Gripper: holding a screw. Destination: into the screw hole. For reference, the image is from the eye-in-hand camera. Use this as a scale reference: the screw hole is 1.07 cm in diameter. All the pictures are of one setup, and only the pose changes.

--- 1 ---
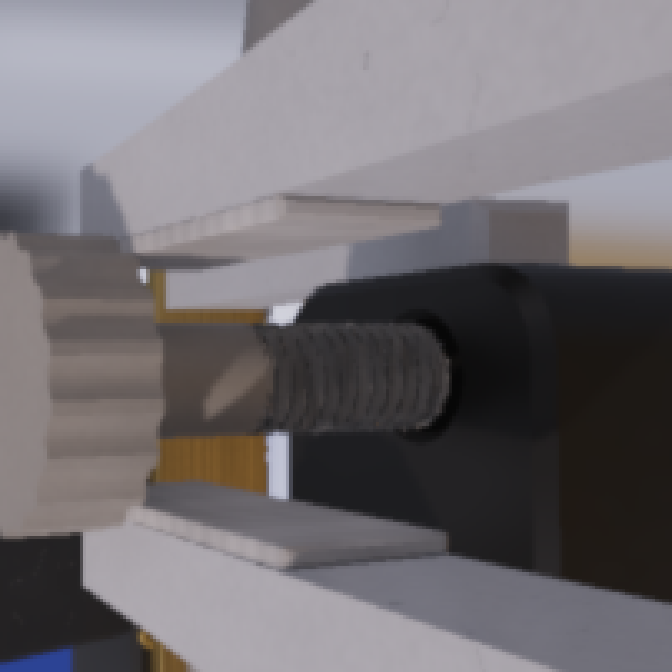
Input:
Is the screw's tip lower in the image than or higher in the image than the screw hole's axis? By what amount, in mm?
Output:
0.0 mm
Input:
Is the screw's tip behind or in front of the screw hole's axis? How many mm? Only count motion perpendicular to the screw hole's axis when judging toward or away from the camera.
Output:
0.0 mm

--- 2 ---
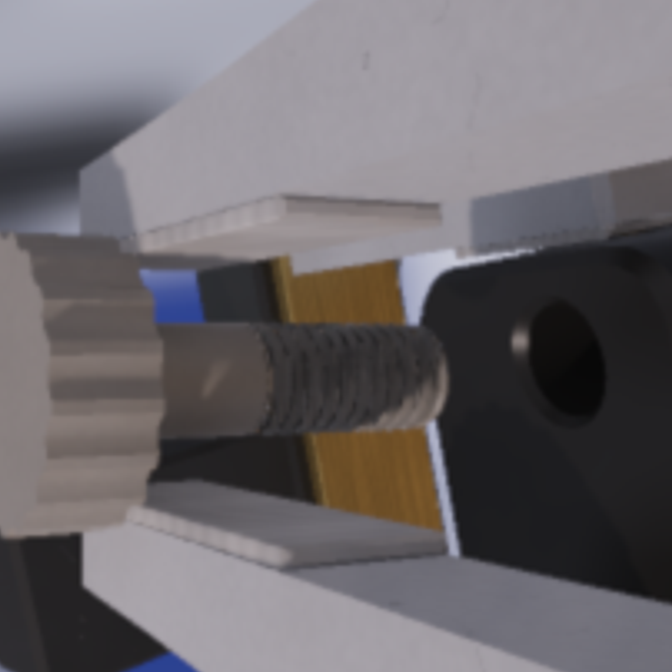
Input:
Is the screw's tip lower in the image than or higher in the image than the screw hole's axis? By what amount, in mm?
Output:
1.7 mm higher
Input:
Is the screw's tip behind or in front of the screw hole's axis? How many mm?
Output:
3.8 mm behind

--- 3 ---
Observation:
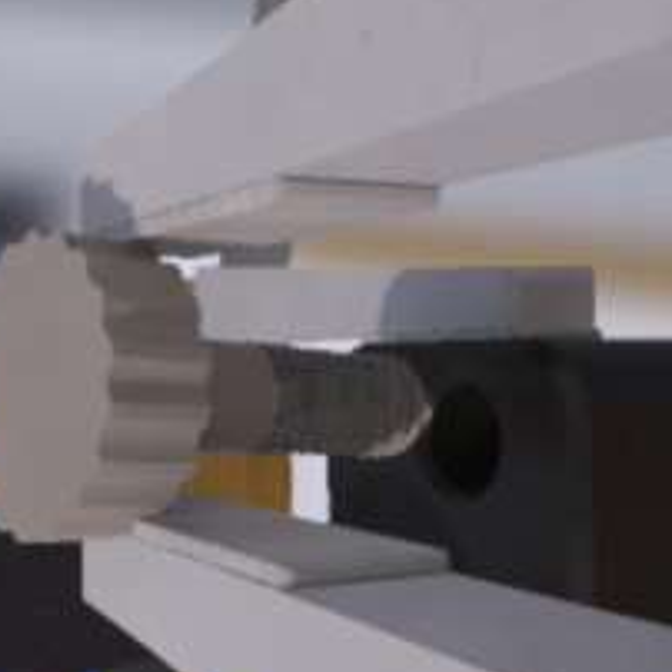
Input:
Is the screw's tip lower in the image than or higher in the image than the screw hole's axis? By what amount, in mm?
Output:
3.5 mm higher
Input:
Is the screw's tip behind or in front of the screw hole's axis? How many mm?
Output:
0.6 mm behind

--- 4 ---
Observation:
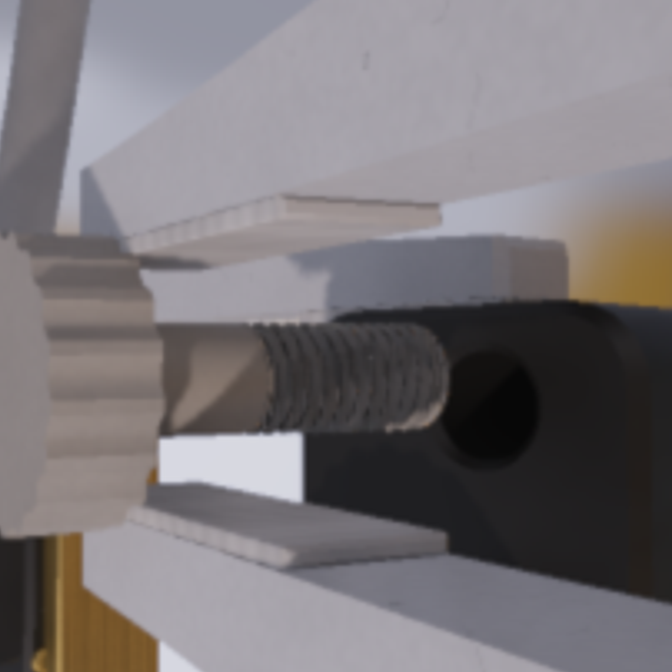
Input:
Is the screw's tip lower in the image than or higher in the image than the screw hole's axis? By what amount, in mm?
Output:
2.9 mm higher
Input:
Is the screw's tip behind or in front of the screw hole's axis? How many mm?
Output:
1.6 mm behind

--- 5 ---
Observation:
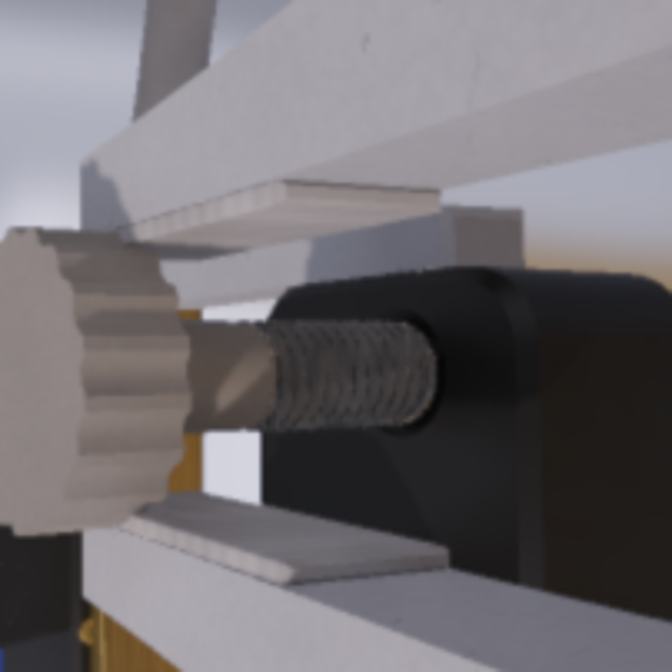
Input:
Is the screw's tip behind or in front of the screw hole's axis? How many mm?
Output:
1.9 mm in front

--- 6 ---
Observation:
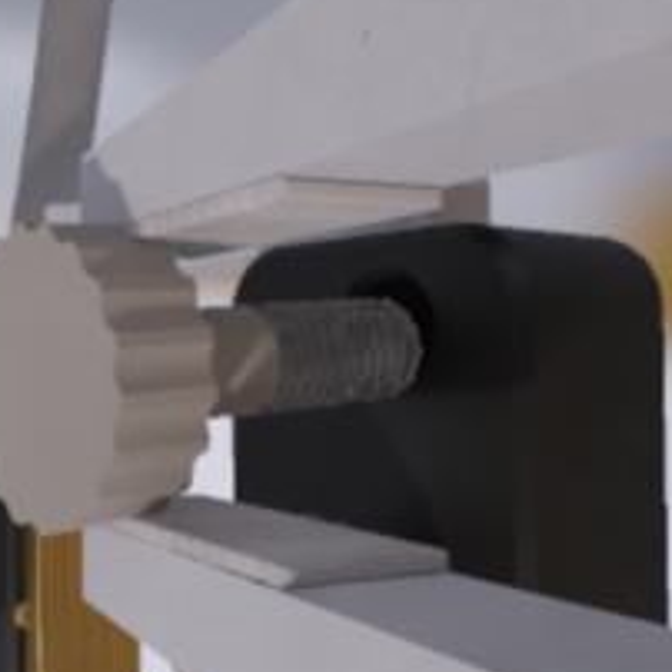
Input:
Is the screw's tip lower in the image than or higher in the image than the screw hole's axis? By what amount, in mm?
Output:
1.7 mm lower
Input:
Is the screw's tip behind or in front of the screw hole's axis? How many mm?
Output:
0.1 mm in front

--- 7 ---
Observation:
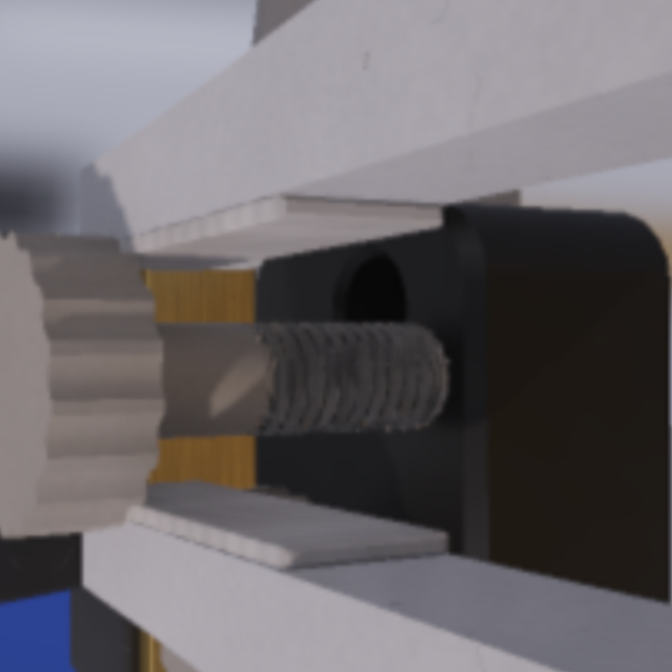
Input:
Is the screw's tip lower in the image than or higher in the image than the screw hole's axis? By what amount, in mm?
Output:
6.4 mm lower
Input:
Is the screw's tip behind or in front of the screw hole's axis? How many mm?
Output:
7.8 mm in front

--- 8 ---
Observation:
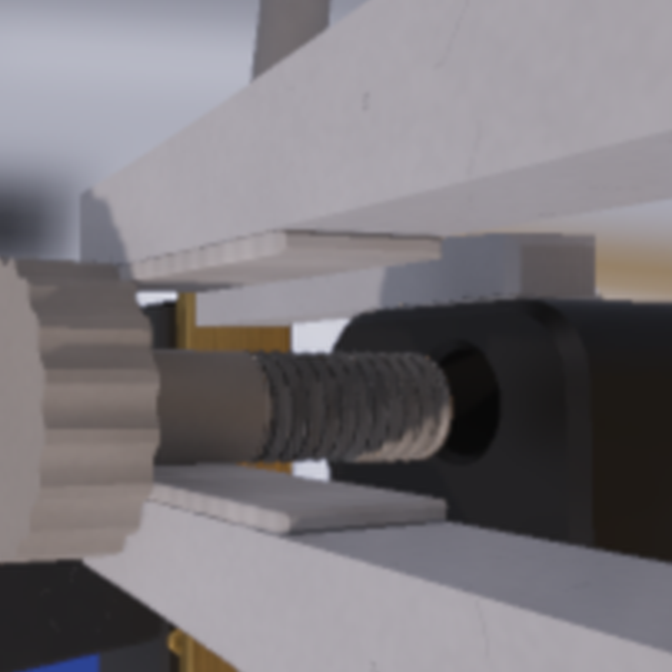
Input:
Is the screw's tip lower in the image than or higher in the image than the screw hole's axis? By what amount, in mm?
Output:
0.3 mm lower
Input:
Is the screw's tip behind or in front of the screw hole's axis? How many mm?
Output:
4.4 mm in front
